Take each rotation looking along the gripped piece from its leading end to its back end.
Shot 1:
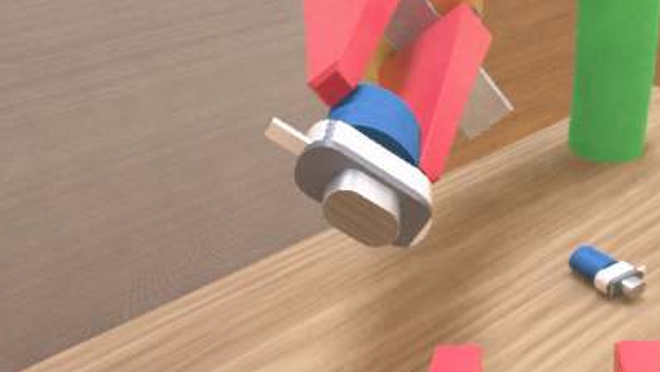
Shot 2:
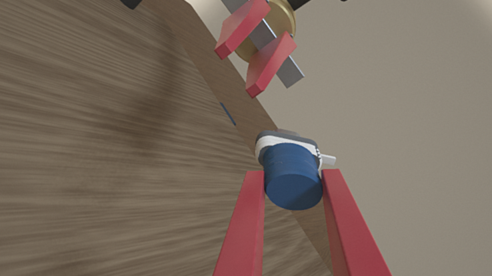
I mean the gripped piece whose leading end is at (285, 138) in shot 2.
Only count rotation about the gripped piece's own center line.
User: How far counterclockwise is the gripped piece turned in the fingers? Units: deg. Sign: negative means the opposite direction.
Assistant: 16

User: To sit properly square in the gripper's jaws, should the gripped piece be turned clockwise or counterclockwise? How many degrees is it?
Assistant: clockwise, 16°
